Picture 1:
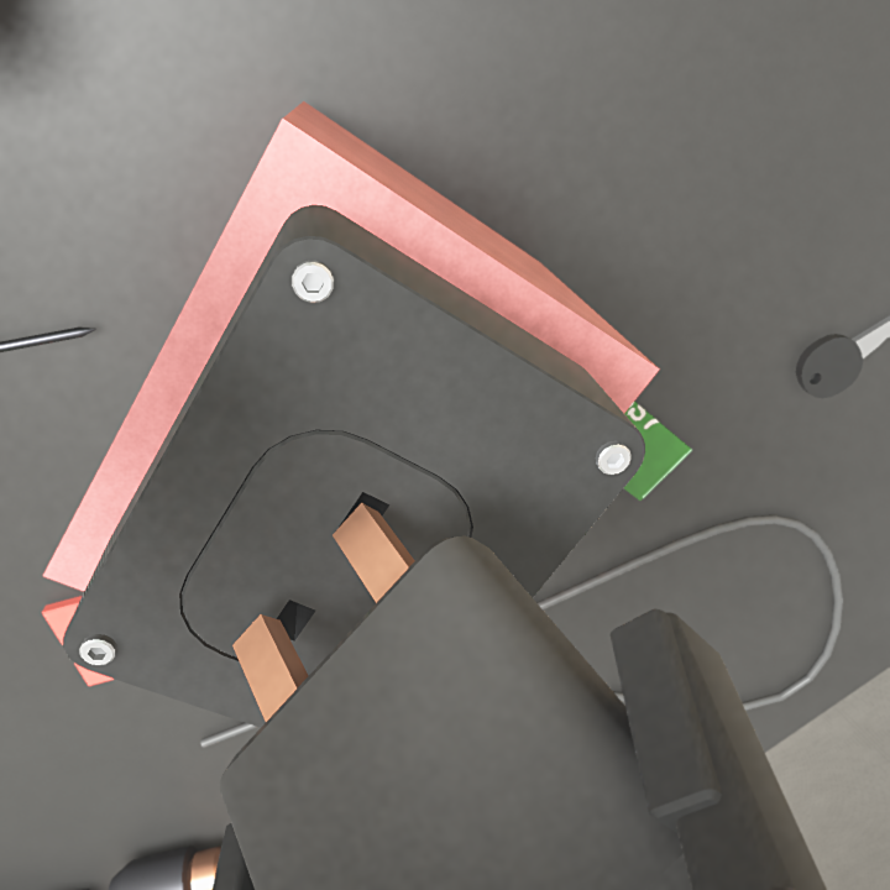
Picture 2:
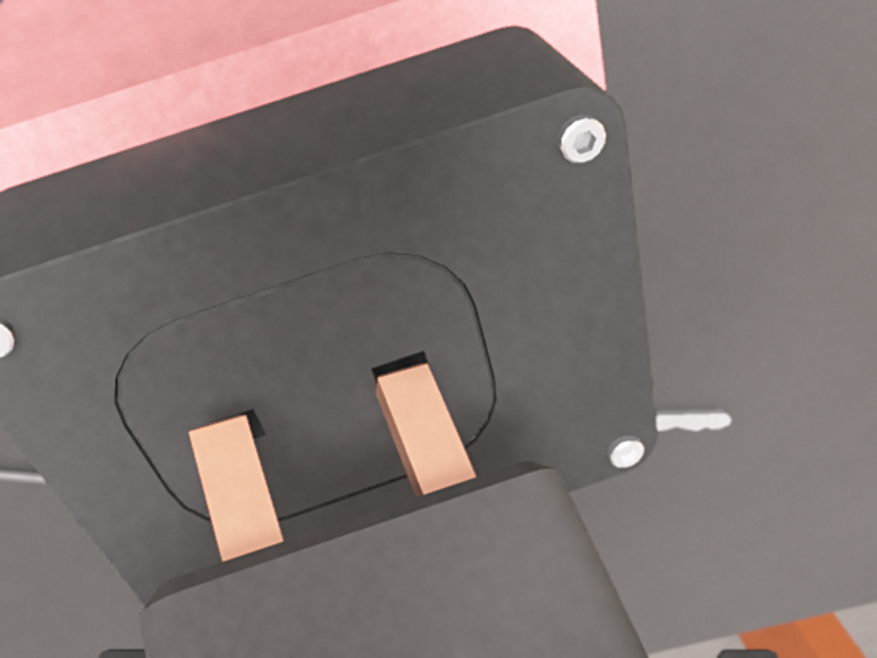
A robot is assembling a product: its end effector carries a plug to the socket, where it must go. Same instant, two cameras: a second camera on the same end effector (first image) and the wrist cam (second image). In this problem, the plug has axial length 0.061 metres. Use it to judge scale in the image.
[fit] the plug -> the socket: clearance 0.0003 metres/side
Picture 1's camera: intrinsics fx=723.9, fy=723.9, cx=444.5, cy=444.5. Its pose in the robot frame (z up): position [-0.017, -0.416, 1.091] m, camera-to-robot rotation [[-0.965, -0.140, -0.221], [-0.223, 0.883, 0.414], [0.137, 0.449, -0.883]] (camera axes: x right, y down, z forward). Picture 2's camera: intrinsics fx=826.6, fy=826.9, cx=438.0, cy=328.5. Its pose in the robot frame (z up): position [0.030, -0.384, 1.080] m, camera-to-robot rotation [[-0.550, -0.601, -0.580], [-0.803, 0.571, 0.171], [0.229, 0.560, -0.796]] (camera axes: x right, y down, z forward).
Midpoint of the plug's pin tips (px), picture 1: (304, 576)
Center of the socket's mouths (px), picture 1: (327, 570)
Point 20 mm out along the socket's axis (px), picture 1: (325, 664)
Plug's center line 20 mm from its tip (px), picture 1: (364, 681)
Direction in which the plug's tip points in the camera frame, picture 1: [-0.51, -0.55, 0.66]
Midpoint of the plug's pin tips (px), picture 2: (312, 400)
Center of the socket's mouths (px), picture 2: (318, 402)
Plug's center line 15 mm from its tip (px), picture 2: (352, 517)
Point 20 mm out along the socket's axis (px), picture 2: (339, 522)
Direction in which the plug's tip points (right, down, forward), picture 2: [-0.36, -0.81, 0.46]
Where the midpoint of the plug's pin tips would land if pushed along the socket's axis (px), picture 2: (308, 380)
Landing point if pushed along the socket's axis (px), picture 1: (305, 560)
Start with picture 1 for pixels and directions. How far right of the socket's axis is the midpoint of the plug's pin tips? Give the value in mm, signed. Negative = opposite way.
-3.3
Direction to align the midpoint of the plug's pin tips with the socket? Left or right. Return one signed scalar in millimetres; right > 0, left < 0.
3.3
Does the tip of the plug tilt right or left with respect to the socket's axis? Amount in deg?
24° left
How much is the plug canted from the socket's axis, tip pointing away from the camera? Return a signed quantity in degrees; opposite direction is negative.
-9
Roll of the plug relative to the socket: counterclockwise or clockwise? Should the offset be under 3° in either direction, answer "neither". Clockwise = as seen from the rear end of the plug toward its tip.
Clockwise
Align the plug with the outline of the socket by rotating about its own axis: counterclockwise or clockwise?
Counterclockwise
